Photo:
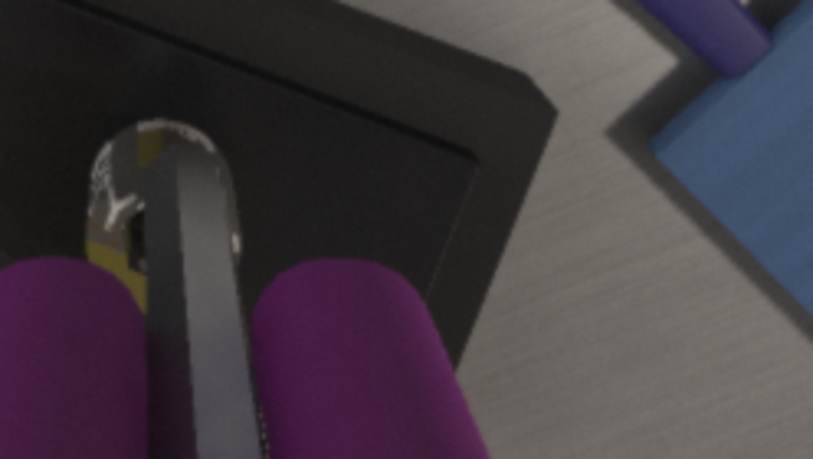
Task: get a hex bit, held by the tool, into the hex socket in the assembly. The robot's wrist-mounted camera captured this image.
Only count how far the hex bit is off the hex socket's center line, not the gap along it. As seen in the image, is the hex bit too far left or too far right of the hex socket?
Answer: Too far right
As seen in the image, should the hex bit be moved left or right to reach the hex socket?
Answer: Left
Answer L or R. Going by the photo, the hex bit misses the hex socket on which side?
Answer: R
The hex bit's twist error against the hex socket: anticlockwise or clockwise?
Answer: The twist error is anticlockwise.
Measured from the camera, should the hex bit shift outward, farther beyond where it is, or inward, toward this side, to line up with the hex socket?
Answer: Outward
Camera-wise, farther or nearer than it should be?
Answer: Nearer
